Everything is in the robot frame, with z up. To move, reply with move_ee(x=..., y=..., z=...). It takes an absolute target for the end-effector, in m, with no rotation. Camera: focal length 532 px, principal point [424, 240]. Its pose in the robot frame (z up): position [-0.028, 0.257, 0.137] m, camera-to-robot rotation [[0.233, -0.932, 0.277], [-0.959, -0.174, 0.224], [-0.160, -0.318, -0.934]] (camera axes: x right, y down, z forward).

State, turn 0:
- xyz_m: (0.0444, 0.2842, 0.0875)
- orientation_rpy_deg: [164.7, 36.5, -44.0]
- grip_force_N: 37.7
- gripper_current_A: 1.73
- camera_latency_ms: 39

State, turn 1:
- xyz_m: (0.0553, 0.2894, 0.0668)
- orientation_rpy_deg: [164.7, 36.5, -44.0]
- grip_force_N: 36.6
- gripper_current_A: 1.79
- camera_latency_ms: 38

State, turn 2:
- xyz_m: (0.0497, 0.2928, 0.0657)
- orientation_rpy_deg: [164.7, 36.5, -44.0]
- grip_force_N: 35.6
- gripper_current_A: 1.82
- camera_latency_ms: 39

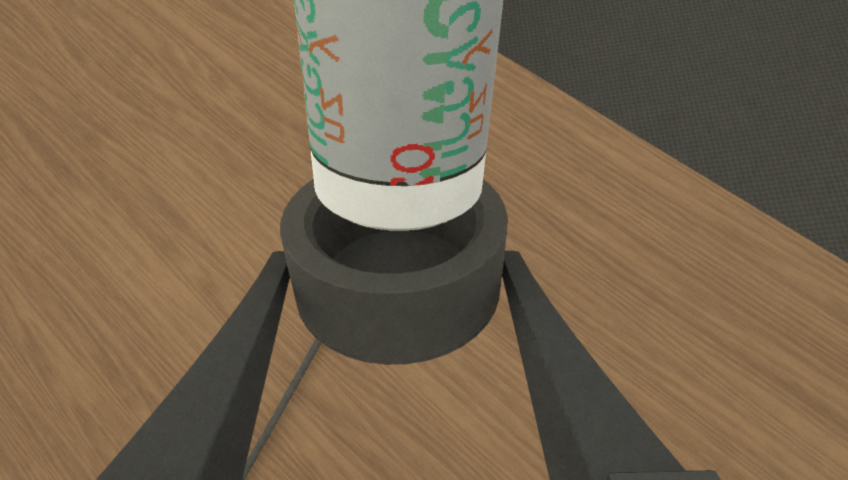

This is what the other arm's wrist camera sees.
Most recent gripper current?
1.82 A
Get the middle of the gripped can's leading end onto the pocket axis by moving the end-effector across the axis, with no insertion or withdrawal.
move_ee(x=0.0557, y=0.2970, z=0.0618)
